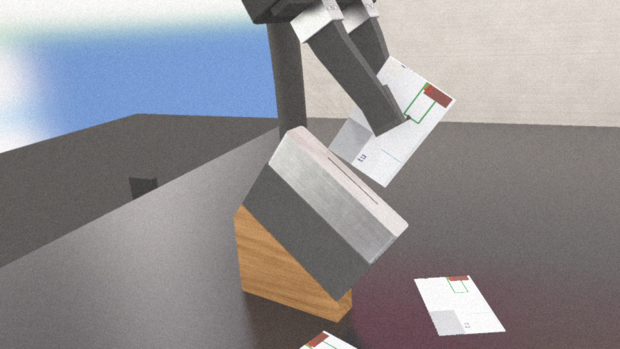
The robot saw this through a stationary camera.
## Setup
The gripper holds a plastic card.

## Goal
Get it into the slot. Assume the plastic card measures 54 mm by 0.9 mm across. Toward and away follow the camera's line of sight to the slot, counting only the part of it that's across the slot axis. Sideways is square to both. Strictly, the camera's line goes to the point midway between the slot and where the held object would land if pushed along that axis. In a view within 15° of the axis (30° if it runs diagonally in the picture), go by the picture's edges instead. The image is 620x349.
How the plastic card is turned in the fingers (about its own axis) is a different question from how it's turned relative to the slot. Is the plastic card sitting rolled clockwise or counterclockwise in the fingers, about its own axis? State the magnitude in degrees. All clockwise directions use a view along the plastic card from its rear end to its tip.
16° counterclockwise

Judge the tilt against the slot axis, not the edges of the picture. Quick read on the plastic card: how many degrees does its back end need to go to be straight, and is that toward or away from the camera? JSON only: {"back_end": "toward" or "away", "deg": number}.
{"back_end": "toward", "deg": 3}

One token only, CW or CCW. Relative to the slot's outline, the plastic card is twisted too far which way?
CCW
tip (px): (356, 167)
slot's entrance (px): (352, 180)
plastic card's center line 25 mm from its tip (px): (374, 144)
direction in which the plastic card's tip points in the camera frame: [-0.47, 0.70, 0.53]
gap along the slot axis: 12.0 mm
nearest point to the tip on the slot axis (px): (360, 170)
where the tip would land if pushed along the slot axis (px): (348, 178)
